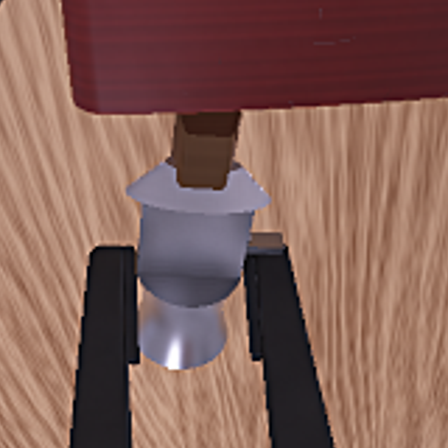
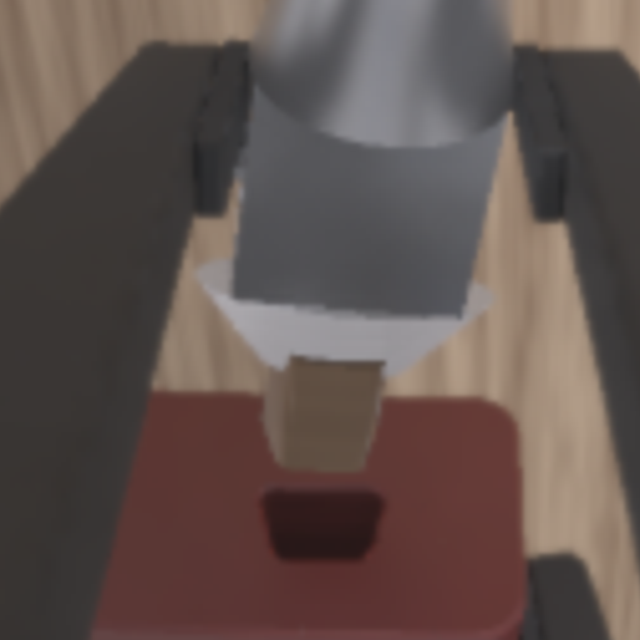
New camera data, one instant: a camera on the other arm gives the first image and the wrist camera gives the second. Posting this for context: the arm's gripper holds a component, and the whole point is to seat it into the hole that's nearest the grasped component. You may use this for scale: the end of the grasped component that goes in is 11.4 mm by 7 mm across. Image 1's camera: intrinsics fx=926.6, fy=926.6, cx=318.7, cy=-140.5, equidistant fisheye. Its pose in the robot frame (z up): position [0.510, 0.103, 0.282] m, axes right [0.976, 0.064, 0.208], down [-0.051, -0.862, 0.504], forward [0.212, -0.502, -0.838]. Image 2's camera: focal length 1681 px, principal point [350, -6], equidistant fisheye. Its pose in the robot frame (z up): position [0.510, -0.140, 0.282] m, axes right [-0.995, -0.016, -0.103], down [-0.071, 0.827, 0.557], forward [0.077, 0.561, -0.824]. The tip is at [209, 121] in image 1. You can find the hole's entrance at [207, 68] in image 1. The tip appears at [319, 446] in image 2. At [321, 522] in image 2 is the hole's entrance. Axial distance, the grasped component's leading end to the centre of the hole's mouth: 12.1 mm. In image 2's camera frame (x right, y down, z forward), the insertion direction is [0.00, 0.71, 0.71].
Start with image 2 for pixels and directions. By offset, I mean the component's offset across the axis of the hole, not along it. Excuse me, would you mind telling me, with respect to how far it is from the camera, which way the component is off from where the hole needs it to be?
Too far from the camera
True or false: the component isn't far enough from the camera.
False
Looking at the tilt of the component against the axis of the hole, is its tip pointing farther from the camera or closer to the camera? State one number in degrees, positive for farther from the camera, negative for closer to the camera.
-12.9
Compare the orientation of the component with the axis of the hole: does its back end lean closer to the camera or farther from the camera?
farther
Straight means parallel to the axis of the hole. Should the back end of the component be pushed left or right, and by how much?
Left, 8.0°
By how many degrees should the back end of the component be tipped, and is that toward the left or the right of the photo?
8.0°, toward the left.
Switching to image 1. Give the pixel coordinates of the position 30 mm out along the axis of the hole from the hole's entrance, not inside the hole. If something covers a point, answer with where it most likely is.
[213, 209]
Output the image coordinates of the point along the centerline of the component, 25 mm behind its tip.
[196, 206]
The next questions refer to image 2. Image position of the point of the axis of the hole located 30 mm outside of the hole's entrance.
[315, 370]
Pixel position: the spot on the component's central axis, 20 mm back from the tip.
[344, 297]
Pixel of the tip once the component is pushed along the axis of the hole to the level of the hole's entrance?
[321, 503]
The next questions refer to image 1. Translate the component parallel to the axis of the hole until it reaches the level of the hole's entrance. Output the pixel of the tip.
[207, 60]
